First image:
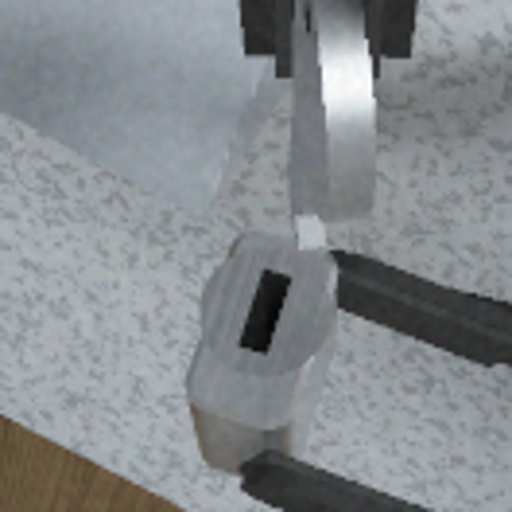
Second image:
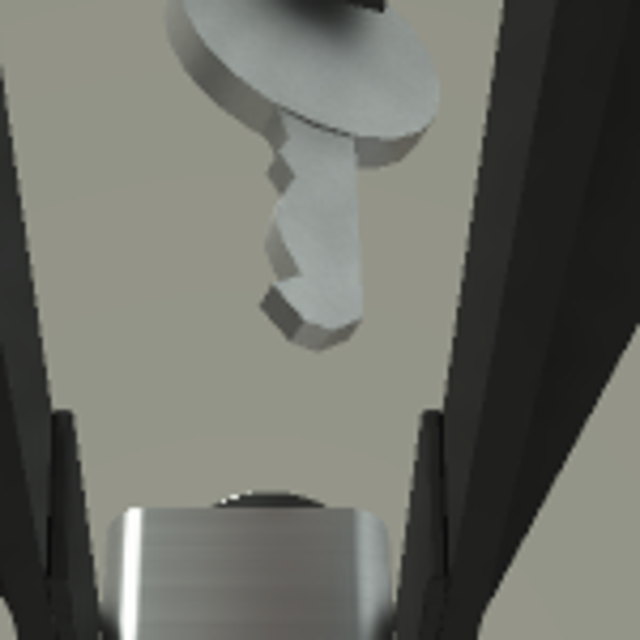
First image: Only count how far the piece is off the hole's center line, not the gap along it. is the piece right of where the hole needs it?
yes
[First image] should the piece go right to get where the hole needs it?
no
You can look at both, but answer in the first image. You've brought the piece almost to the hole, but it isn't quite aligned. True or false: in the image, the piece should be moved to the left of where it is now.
True
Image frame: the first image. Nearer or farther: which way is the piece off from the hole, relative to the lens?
Farther
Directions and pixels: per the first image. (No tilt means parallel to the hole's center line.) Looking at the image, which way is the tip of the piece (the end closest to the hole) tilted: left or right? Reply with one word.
left
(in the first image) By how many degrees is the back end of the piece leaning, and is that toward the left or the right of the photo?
3°, toward the right.
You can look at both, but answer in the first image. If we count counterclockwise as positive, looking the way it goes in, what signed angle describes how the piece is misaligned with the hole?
25°
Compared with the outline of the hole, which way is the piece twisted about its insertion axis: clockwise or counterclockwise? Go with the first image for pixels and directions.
It's twisted counterclockwise.
